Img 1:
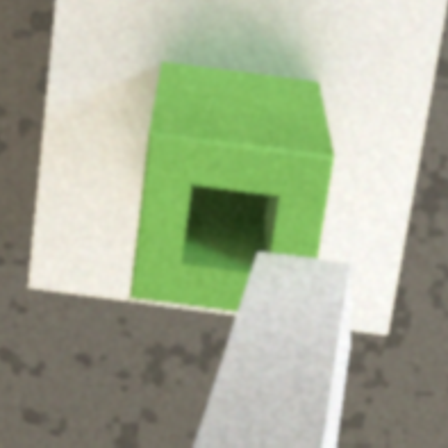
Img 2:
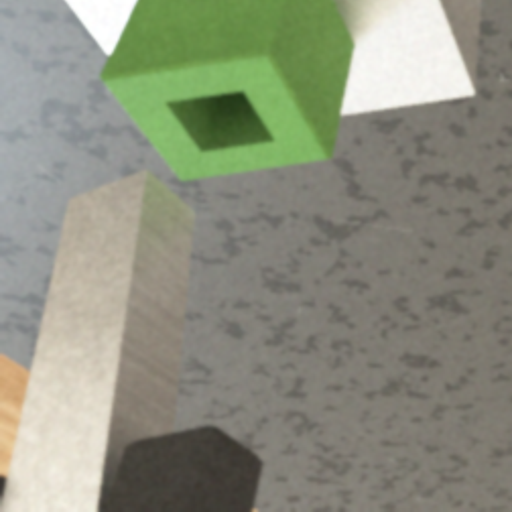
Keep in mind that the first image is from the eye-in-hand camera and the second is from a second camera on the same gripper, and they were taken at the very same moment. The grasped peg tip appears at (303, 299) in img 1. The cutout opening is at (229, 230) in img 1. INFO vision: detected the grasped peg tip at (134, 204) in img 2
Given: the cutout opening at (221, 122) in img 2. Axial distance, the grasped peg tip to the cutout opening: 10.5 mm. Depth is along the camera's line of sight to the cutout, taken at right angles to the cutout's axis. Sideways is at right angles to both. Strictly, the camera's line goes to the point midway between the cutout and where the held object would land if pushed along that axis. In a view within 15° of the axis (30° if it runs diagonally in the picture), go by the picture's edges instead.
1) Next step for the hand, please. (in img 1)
Swing the grasped peg's tail end 11° to the right and 2° further from the camera, pivoting on its tip. Roll it 7° clockwise, as seen from its tail end. Shift the grasped peg 6.8 mm to the left and 1.4 mm nearer to the camera. Then guide it straight in.
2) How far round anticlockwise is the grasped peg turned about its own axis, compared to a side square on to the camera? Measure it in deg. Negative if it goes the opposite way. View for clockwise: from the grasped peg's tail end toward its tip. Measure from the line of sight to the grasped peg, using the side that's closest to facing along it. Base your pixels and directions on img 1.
10
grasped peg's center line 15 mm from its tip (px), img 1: (280, 401)
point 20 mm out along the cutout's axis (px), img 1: (229, 352)
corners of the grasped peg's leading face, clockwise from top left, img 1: (258, 251), (351, 261), (348, 347), (257, 335)
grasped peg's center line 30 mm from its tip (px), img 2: (90, 481)
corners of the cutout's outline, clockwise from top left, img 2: (164, 102), (243, 90), (275, 141), (201, 152)
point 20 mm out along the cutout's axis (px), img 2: (172, 273)
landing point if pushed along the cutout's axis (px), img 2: (162, 130)
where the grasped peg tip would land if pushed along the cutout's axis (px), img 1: (296, 240)
